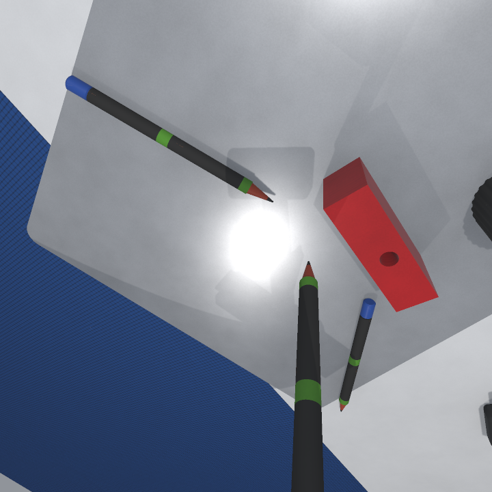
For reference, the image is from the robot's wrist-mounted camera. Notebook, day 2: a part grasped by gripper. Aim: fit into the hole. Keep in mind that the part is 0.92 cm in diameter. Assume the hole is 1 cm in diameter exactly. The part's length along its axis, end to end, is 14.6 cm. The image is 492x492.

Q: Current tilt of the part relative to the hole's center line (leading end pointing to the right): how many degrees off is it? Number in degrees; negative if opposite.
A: -1
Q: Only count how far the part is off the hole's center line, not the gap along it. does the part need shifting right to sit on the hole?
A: yes
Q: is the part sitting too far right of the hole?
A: no
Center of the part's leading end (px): (308, 261)
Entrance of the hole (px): (389, 259)
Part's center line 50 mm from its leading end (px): (308, 331)
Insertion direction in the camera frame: [0.19, -0.54, 0.82]
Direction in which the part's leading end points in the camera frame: [0.16, -0.56, 0.81]
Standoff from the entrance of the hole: 9.5 mm
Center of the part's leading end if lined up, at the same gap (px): (392, 269)
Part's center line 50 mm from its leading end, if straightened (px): (304, 328)
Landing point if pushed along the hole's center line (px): (309, 252)
